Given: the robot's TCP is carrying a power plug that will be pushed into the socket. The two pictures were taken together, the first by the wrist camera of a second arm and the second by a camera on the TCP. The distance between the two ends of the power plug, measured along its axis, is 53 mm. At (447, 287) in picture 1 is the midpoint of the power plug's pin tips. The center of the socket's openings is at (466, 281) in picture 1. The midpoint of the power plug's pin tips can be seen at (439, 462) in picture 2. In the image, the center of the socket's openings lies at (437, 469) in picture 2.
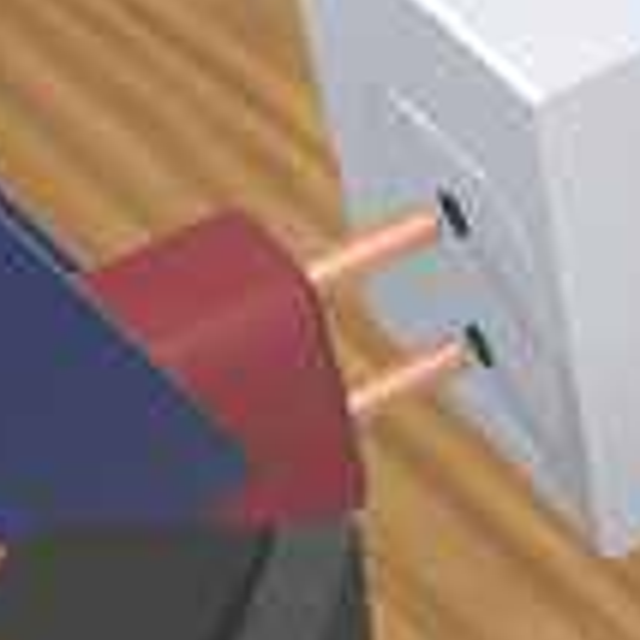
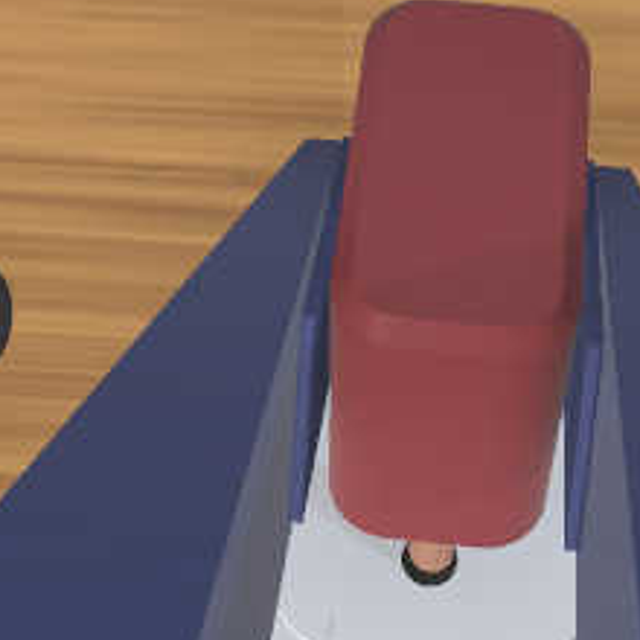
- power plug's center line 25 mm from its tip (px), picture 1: (246, 387)
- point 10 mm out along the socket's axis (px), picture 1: (388, 320)
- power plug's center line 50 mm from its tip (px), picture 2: (466, 175)
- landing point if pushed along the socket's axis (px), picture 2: (438, 473)
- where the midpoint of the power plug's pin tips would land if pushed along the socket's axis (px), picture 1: (465, 278)
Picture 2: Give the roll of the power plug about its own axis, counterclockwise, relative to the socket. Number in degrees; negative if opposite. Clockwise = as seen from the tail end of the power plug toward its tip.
0
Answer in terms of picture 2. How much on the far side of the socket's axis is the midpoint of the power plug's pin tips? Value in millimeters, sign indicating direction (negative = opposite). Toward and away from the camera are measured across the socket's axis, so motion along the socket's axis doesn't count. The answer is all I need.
-0.4
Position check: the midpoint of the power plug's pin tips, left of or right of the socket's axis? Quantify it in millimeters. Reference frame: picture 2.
right, 0.1 mm
